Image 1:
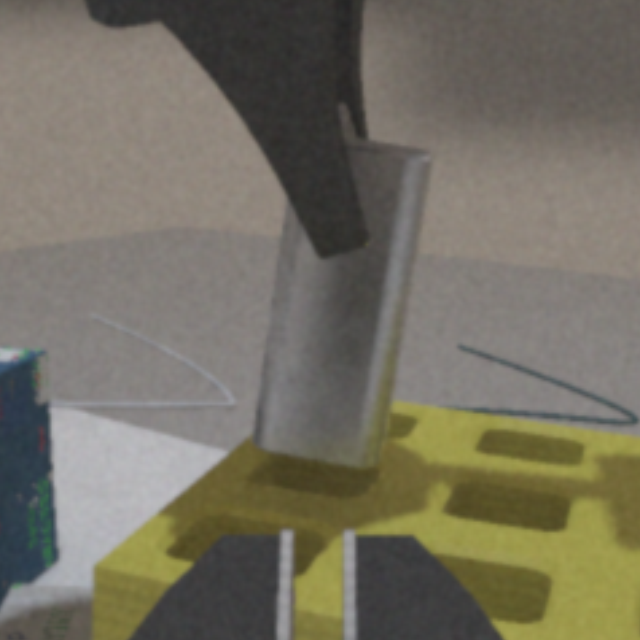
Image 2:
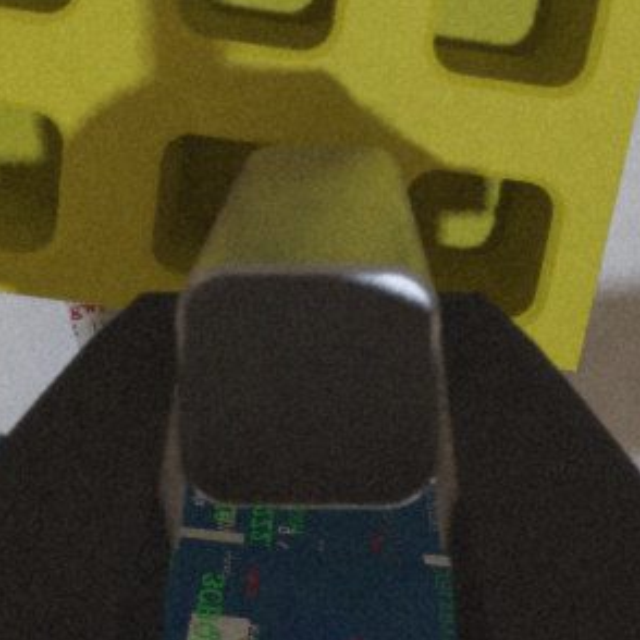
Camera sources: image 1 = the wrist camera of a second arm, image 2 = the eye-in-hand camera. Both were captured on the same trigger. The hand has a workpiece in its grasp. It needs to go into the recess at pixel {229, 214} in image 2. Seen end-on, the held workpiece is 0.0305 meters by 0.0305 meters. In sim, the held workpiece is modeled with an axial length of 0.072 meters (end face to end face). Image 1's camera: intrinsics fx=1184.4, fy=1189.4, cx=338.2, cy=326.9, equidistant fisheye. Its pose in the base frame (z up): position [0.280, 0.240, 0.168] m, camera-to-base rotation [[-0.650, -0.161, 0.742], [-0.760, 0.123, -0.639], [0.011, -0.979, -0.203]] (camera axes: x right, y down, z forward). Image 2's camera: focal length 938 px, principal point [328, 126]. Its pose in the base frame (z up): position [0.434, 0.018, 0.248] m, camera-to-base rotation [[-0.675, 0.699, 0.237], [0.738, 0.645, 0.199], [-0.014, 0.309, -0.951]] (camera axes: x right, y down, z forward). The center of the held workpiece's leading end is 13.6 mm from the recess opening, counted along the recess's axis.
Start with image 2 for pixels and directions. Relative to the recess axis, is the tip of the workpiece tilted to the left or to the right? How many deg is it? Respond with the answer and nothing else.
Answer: Right, 1°

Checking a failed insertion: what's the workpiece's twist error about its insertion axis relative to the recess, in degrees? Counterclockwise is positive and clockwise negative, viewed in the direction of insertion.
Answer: 8°

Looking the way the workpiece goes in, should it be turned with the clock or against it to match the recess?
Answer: With it

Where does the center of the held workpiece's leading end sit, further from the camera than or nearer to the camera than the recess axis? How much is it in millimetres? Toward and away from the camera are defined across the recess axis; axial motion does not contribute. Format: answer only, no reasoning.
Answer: Nearer, 6.6 mm

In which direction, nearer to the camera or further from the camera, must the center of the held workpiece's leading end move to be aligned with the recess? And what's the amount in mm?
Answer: Further, 6.6 mm

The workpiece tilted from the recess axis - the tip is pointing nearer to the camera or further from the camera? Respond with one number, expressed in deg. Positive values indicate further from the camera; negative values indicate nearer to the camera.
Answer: 4

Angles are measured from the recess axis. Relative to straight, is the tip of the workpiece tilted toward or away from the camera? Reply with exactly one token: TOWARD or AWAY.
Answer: AWAY
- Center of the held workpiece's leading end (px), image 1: [320, 442]
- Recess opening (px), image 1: [314, 468]
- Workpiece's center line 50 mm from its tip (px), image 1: [352, 238]
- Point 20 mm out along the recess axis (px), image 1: [320, 394]
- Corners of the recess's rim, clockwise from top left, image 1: [237, 477], [276, 442], [385, 460], [356, 498]
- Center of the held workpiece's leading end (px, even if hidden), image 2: [321, 223]
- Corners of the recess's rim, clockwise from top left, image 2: [162, 132], [314, 154], [293, 294], [147, 273]
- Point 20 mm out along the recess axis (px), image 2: [218, 250]
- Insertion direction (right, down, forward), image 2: [0.00, -0.24, 0.97]
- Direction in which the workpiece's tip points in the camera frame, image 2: [0.01, -0.17, 0.99]
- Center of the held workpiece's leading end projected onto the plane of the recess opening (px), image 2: [321, 200]
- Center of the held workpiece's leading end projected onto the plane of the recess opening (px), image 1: [316, 495]
